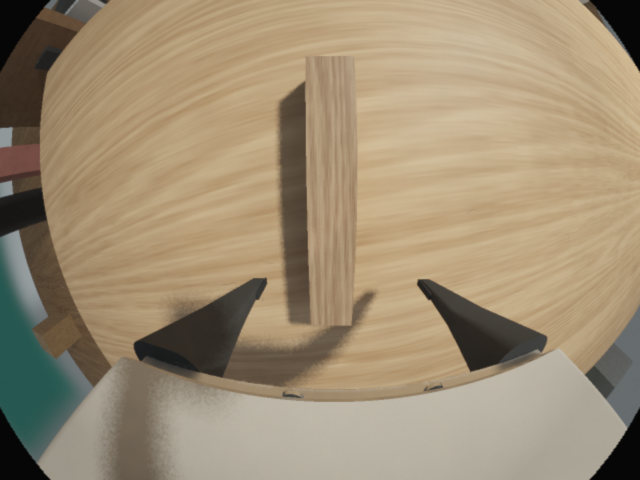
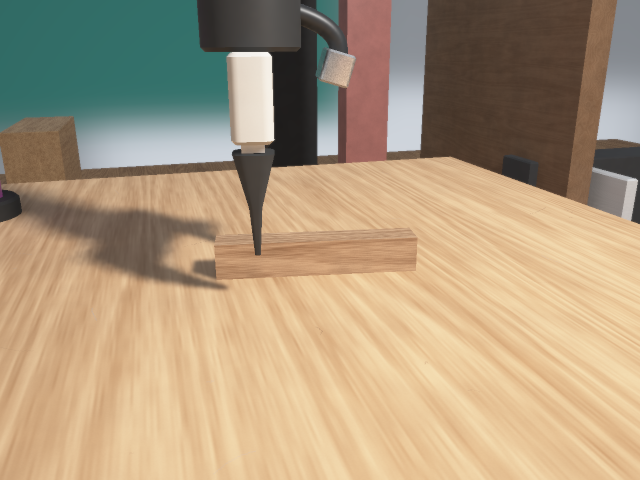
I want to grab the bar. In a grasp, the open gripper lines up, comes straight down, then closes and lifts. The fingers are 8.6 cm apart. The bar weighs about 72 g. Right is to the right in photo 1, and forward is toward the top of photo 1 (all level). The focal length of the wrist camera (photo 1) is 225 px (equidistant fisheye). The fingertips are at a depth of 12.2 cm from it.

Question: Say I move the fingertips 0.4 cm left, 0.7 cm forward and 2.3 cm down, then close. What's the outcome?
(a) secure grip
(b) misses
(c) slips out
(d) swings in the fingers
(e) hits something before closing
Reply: a

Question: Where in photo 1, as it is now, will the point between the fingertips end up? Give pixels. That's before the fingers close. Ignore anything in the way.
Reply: (336, 256)

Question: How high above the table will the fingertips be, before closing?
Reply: 1.2 cm

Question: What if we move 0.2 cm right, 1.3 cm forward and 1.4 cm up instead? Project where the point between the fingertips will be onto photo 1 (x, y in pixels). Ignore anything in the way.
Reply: (352, 272)
